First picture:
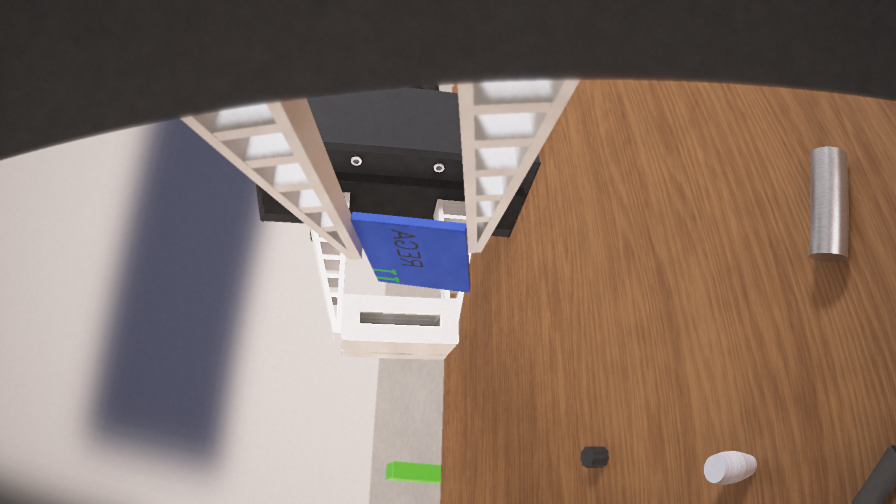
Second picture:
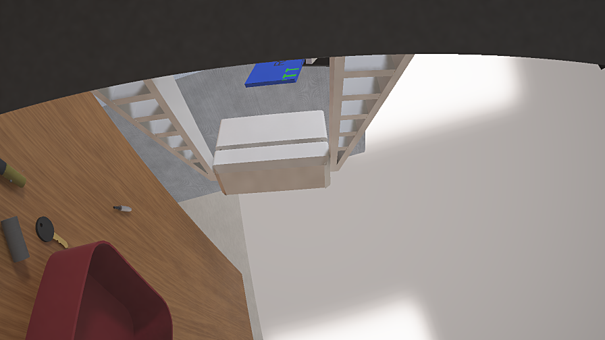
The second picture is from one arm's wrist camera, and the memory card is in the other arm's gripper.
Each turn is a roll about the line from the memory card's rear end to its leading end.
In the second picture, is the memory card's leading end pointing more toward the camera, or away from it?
toward
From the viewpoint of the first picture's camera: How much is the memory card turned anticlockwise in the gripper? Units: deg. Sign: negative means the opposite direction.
-11
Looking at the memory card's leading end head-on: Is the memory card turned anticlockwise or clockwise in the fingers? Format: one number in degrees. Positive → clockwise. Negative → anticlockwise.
-11
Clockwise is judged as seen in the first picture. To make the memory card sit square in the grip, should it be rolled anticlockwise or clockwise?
anticlockwise
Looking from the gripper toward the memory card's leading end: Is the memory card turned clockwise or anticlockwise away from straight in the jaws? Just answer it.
clockwise
